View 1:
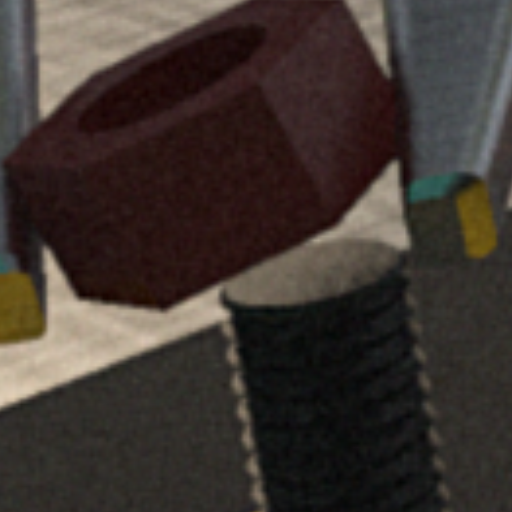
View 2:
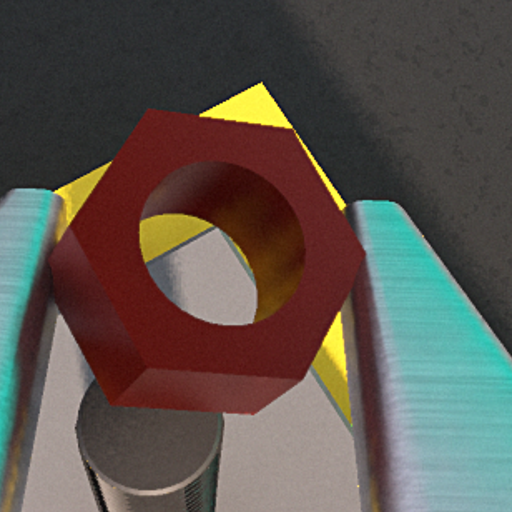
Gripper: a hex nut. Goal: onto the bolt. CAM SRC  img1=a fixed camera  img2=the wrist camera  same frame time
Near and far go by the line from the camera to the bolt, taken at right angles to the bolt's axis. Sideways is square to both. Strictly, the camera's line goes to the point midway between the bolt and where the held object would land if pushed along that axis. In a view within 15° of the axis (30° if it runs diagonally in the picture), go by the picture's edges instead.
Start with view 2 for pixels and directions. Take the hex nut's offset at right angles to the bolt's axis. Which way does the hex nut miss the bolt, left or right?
right

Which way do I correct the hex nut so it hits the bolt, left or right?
left

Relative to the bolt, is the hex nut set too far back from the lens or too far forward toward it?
Too far back from the lens, 11 mm.

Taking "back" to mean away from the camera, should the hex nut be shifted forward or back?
forward

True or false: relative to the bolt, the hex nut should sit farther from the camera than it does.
False

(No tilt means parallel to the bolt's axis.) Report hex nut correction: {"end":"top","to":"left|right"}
{"end":"top","to":"left"}

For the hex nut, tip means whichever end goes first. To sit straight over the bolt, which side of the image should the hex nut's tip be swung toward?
Right
